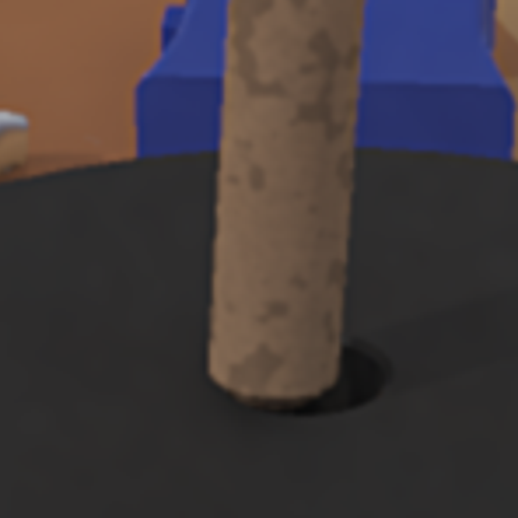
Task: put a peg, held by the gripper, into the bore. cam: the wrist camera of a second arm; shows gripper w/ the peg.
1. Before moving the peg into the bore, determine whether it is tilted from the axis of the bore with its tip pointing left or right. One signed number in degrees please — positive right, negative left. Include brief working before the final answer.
Tip at [272, 391]
20 mm back along its center line: [290, 102]
If it were straight, that would be at [271, 111]
The difference has a component of 19.0 px right
At about 16.15 px/mm, that's 19.0 / 16.15 = 1.2 mm
Its rear end leans asin(1.2 / 20) = 3° that way, so its tip points left
So: -3
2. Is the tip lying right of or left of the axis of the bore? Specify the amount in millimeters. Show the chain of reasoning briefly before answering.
Tip at [272, 391], bore at [306, 371]
Gap along the axis ≈ 0.4 mm
Pushed straight in, it lands at [272, 396]
Its miss has a component of 34.2 px left
Scale that way ≈ 15.07 px/mm
Offset = 34.2 / 15.07 = 2.3 mm
So: left, 2.3 mm
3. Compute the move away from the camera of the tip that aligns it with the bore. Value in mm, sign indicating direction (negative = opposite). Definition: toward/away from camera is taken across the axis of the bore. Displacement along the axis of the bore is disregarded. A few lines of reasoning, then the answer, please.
Tip at [272, 391], bore at [306, 371]
Gap along the axis ≈ 0.4 mm
Pushed straight in, it lands at [272, 396]
Its miss has a component of 24.4 px toward the camera
Scale that way ≈ 7.42 px/mm
Offset = 24.4 / 7.42 = 3.3 mm
So: 3.3
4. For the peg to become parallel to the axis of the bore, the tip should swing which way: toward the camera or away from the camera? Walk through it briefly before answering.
If it were straight, the peg would be seen about 60° from end-on
It's seen about 65° from end-on
Its rear end leans 65 - 60 = 5° away from the camera, so its tip points toward the camera
So: away
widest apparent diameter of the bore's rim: 159 px
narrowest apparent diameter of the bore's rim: 78 px
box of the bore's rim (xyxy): [226, 333, 385, 411]
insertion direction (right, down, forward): [-0.06, 0.90, 0.43]
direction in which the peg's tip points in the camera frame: [-0.10, 0.93, 0.34]
